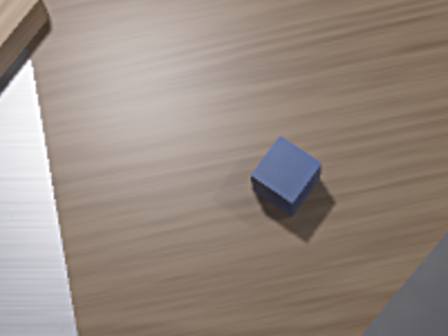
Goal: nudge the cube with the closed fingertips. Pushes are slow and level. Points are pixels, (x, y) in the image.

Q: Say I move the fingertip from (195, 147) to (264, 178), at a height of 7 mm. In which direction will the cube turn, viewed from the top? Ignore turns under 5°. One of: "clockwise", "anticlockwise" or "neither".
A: anticlockwise
